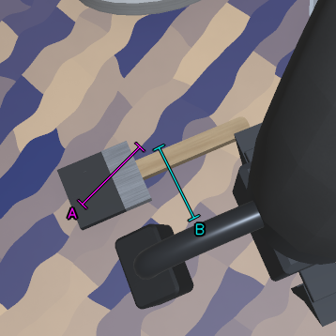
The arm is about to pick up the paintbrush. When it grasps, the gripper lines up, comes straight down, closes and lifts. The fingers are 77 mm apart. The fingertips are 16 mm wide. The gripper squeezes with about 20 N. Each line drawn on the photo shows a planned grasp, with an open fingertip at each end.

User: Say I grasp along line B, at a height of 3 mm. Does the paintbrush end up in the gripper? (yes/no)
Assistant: yes
